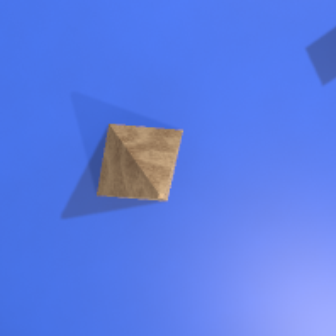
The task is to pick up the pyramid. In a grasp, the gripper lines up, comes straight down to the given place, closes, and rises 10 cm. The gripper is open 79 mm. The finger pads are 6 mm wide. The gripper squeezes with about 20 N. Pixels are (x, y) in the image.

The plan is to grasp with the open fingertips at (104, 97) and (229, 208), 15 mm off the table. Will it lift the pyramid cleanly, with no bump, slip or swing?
No.
